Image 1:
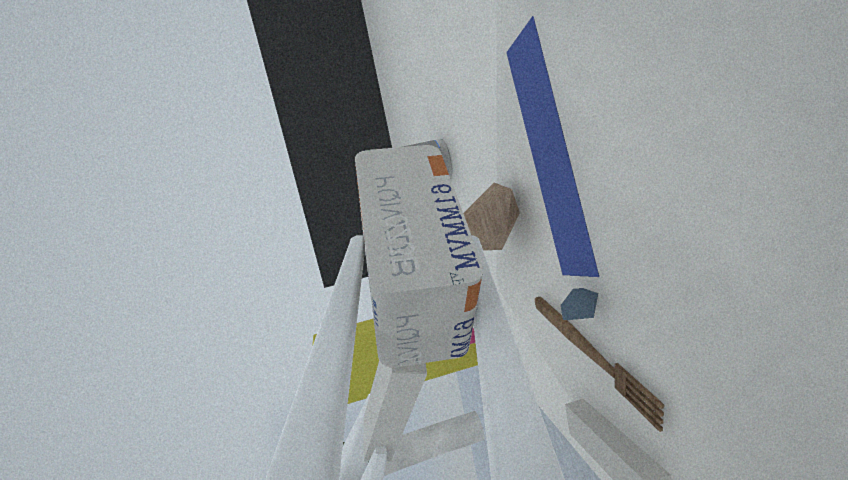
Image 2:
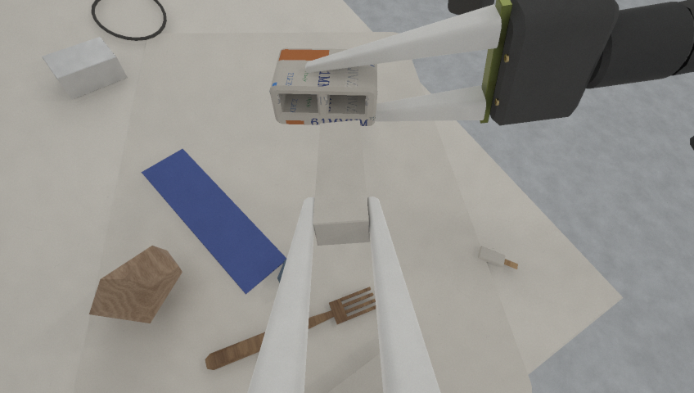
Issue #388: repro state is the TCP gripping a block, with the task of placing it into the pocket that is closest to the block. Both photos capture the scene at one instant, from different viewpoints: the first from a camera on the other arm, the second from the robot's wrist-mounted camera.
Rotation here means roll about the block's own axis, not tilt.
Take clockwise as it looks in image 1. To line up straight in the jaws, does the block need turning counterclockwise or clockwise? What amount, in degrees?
counterclockwise, 4.9°
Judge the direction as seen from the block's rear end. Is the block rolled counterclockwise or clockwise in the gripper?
counterclockwise
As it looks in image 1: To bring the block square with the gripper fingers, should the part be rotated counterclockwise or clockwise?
counterclockwise
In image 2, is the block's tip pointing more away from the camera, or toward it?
away
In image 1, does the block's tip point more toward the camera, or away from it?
toward
